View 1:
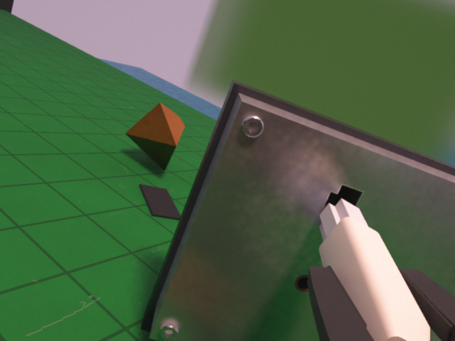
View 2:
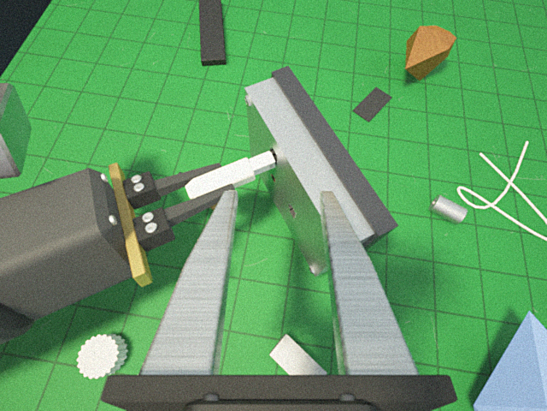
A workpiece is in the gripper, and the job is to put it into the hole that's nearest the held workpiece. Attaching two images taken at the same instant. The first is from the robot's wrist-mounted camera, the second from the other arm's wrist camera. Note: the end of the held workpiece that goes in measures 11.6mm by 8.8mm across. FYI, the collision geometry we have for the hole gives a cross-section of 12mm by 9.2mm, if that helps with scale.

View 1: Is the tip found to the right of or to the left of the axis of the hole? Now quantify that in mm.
1.5 mm left
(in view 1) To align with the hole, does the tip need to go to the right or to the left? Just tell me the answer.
Right
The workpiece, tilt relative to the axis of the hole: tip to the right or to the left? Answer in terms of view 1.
Right
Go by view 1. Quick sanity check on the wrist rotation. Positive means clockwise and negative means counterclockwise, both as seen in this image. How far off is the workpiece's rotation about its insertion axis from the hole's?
10°
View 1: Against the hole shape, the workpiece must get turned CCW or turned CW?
CCW
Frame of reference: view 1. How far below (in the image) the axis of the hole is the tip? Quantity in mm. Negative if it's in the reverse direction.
3.6
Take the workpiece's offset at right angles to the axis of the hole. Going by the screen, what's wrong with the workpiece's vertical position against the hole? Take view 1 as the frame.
It's low
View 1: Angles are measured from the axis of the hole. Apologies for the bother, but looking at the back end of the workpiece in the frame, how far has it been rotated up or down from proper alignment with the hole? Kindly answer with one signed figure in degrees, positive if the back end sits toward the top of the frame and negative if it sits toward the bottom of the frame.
-3°
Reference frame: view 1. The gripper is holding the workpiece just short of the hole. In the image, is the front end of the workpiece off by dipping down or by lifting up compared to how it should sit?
up
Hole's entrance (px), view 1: [343, 205]
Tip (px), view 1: [338, 217]
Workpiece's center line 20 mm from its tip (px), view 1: [352, 252]
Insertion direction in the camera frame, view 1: [-0.03, -0.31, 0.95]
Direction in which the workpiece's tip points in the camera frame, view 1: [0.07, -0.36, 0.93]
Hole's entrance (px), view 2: [274, 156]
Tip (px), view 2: [272, 159]
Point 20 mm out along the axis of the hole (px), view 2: [245, 168]
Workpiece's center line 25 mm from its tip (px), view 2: [236, 174]
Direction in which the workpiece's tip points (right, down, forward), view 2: [0.92, -0.39, 0.10]
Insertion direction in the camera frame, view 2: [0.89, -0.41, 0.20]
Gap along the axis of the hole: 0.9 mm
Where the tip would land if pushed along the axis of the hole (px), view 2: [274, 159]
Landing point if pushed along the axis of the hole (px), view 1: [337, 216]
